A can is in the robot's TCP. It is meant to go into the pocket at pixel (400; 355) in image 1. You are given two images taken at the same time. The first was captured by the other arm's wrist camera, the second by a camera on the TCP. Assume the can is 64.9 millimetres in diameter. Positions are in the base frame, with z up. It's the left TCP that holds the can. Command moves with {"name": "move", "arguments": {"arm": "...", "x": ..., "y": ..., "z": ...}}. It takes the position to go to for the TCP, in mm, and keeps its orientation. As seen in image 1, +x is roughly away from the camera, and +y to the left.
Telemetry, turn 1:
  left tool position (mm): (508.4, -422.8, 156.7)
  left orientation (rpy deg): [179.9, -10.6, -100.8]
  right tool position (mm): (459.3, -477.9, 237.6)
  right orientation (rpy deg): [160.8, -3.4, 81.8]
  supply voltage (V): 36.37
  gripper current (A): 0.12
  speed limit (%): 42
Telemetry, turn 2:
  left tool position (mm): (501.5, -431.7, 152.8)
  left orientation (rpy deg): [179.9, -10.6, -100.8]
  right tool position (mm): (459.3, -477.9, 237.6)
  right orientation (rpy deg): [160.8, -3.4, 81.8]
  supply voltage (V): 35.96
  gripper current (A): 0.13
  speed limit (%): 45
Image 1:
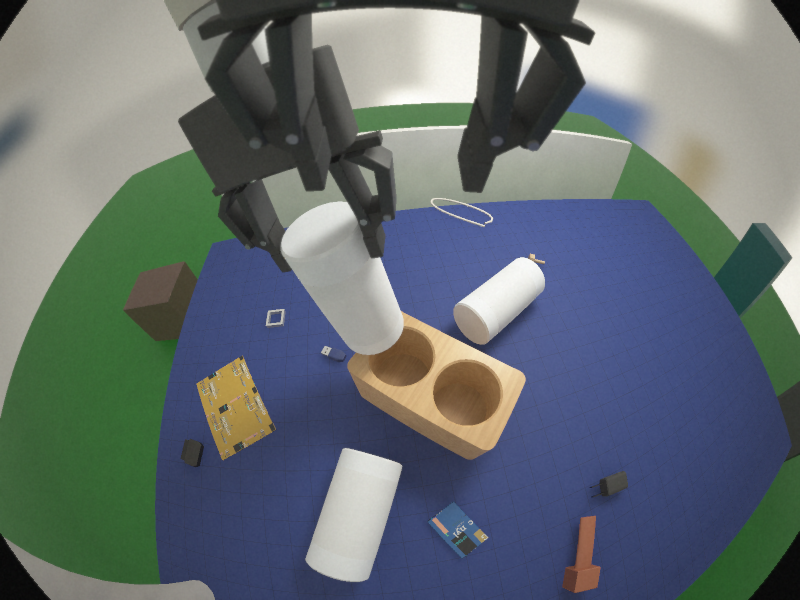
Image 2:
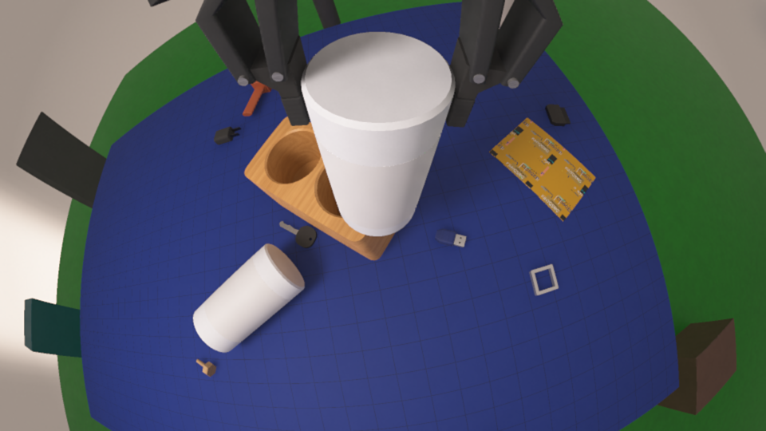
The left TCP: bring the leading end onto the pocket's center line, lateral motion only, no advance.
{"name": "move", "arguments": {"arm": "left", "x": 471.7, "y": -455.0, "z": 152.8}}
